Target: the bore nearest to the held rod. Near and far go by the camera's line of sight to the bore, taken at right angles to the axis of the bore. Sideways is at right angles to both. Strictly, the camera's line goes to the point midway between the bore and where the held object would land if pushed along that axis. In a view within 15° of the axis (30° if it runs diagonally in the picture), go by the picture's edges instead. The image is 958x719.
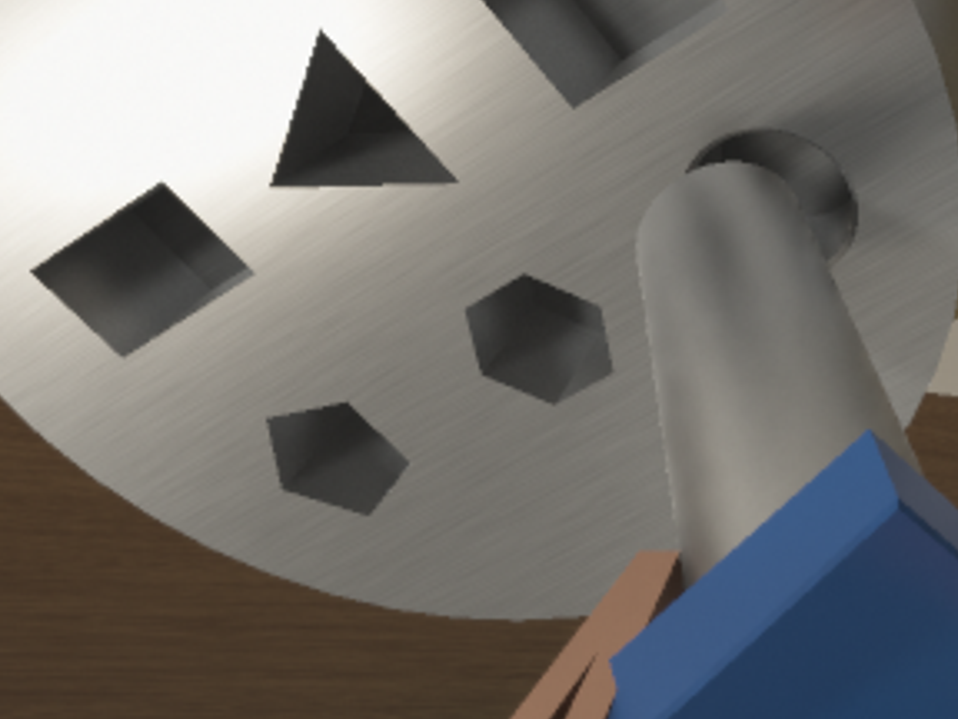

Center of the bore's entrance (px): [768, 209]
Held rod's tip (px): [721, 235]
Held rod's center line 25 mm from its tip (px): [749, 328]
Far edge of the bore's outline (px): [736, 272]
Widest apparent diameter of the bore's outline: 169 px
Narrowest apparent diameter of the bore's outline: 143 px
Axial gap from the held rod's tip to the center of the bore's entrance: 8.0 mm
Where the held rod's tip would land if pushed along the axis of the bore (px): [736, 208]
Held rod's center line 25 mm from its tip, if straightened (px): [666, 339]
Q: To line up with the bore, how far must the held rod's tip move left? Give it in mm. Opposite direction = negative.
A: -5.1
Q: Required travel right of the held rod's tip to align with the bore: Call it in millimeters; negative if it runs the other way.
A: 5.1
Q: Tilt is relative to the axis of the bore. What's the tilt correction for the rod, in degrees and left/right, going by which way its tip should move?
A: 22.8° right
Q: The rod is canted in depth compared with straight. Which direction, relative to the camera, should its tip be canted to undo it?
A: Toward the camera
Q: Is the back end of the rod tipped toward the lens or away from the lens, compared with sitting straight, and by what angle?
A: Toward the lens, 12.6°
